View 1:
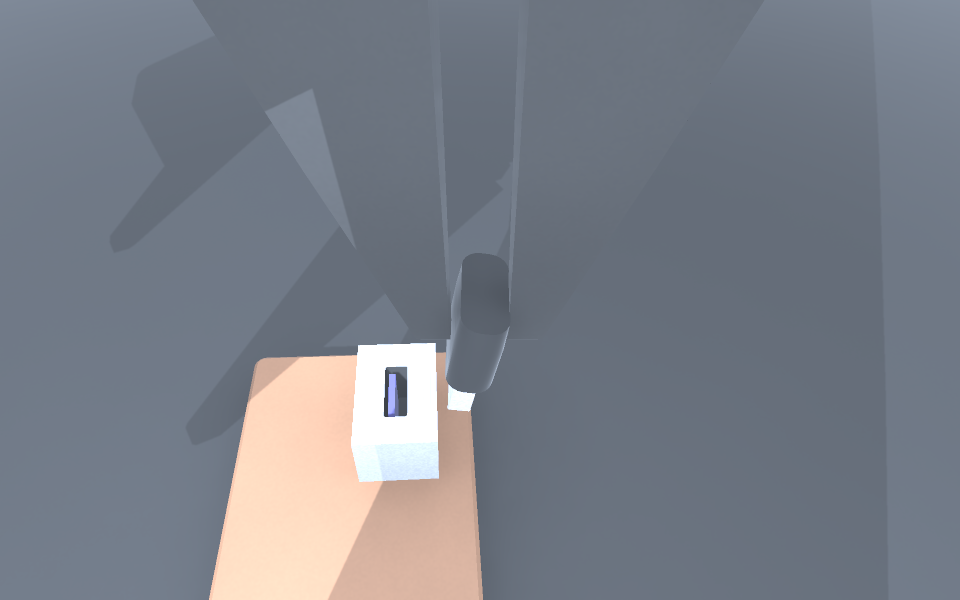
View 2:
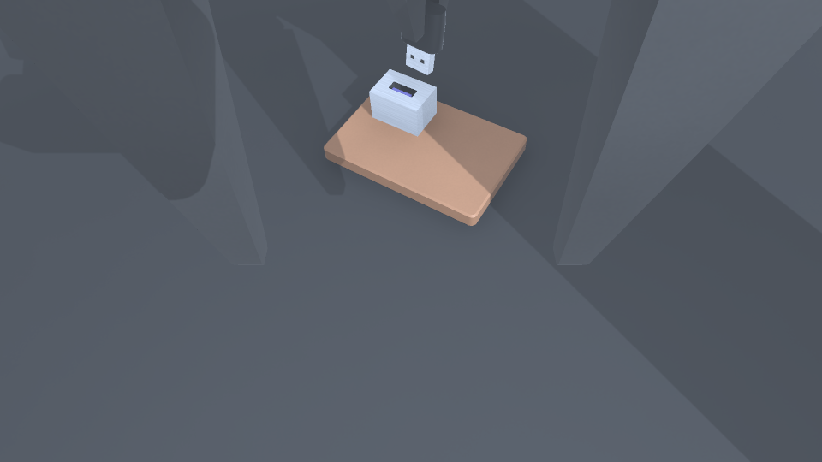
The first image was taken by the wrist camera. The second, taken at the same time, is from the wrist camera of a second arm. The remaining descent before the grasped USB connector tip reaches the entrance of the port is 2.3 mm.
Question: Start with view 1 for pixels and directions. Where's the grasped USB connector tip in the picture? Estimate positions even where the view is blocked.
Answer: (459, 385)
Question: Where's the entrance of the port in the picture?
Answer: (395, 390)
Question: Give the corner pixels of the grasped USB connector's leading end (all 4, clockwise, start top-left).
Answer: (449, 359), (470, 361), (469, 412), (447, 410)
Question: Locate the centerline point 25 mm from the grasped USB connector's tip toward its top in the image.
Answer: (480, 309)
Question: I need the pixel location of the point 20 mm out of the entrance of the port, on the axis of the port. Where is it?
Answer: (389, 330)
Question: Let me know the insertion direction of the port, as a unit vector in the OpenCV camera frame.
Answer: [-0.04, 0.66, 0.75]
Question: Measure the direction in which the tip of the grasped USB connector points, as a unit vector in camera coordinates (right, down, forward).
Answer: [-0.17, 0.63, 0.76]
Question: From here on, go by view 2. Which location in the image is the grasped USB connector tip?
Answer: (419, 68)
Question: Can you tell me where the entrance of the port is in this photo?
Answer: (402, 89)
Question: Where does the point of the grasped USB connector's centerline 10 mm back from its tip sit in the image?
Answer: (421, 48)
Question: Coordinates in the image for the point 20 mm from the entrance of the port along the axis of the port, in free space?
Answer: (400, 51)
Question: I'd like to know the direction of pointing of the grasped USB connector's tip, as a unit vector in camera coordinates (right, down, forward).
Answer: [-0.07, 0.63, 0.77]
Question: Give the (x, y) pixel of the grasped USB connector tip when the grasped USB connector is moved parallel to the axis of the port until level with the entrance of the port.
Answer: (419, 72)
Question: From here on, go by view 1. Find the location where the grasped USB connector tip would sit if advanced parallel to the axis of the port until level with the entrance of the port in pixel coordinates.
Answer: (459, 391)
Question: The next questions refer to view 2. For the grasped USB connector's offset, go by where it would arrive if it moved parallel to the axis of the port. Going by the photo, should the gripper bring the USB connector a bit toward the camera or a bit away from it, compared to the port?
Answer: A bit toward the camera, 10 mm.
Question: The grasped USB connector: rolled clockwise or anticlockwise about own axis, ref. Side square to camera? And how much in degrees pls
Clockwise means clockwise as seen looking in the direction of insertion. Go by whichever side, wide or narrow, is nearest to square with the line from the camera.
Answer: Clockwise, 31 degrees
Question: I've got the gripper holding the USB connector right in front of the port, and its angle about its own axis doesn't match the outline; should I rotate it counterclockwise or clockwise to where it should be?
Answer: Rotate it 4° counterclockwise.
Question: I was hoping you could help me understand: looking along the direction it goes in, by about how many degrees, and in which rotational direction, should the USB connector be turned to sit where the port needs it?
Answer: 4° counterclockwise
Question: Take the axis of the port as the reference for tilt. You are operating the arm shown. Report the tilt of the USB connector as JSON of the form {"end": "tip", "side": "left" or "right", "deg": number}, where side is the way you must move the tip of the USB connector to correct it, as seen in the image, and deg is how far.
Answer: {"end": "tip", "side": "right", "deg": 6}
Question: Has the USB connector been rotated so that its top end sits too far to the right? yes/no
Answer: yes
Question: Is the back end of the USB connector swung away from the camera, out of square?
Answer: Yes
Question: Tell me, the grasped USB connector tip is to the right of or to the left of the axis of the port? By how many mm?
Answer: Right, 8 mm
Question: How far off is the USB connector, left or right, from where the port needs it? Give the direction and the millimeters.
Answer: 8 mm right
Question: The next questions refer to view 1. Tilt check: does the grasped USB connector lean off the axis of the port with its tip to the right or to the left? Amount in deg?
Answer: Left, 8 degrees
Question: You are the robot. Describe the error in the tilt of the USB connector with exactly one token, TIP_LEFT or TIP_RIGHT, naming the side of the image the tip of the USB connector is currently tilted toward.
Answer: TIP_LEFT
